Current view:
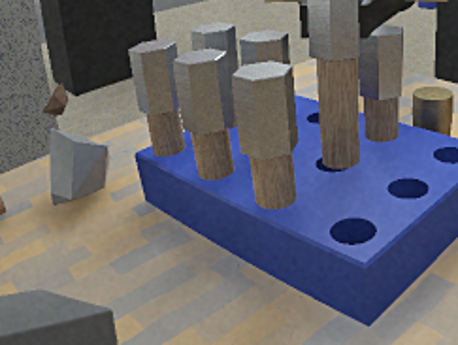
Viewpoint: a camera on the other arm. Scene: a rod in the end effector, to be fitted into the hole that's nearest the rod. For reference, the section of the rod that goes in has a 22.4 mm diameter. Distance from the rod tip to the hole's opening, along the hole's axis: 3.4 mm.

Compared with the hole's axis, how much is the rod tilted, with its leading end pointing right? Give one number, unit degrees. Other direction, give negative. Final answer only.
-0.1
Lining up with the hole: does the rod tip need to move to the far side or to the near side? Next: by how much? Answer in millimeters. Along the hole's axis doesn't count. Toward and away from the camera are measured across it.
Hard to tell from this view: somewhere between 6 mm to the near side and 5 mm to the far side. A closer look or another angle would help.
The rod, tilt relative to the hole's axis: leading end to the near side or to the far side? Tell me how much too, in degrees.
0.2° to the far side
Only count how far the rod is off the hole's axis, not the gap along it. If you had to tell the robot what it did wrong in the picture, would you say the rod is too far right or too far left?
I'd say it's too far right.
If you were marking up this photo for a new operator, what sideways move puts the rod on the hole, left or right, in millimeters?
Left, 4 mm
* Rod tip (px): (341, 159)
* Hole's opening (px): (334, 163)
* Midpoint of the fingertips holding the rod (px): (333, 21)
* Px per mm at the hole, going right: 1.7
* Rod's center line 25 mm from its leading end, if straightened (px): (339, 120)
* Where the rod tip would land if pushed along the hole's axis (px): (341, 165)
